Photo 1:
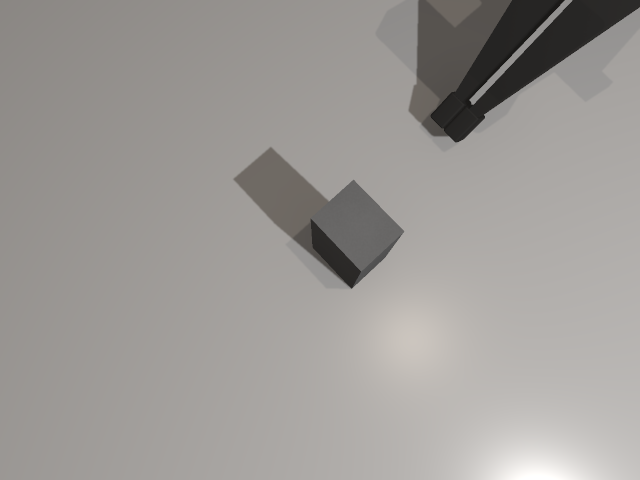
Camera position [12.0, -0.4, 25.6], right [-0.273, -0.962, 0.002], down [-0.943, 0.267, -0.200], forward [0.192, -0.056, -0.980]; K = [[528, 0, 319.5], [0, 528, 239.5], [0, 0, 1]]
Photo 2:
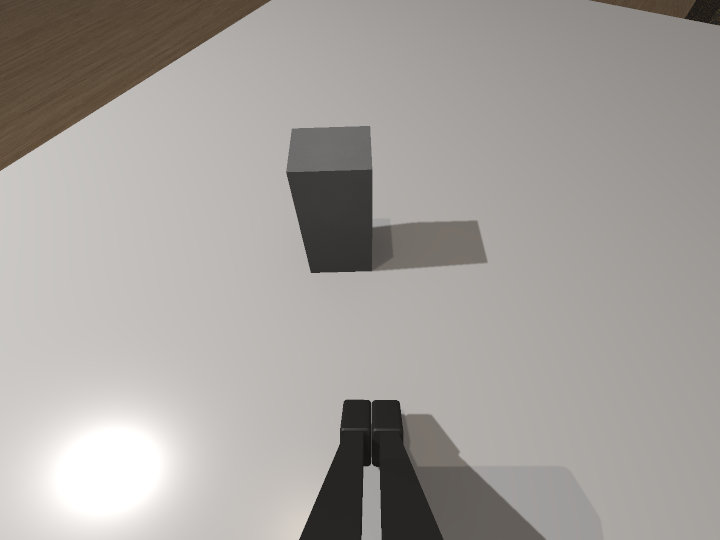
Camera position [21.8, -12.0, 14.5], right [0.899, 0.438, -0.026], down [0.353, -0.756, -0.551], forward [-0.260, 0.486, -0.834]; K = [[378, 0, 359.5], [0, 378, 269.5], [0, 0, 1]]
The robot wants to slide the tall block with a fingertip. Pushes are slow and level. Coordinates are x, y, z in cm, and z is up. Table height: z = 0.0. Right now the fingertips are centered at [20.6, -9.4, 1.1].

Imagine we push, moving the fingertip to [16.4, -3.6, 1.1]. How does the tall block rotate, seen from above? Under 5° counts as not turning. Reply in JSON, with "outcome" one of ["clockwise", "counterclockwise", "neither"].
{"outcome": "neither"}
